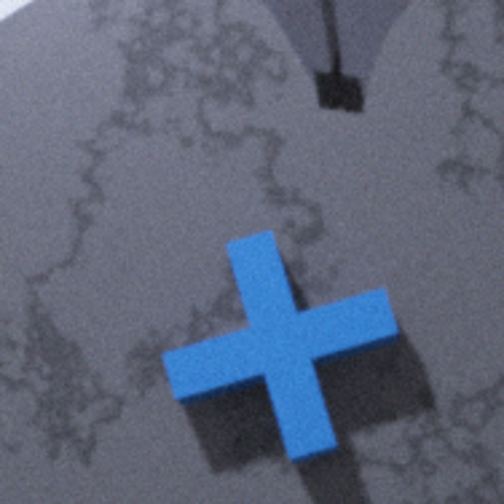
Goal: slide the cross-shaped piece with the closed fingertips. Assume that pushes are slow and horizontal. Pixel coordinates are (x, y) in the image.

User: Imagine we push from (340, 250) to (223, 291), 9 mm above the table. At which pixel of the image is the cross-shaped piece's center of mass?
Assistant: (282, 347)

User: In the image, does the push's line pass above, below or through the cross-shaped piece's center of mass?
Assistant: Above it

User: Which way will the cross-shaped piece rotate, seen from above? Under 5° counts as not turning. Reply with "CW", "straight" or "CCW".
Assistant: CCW
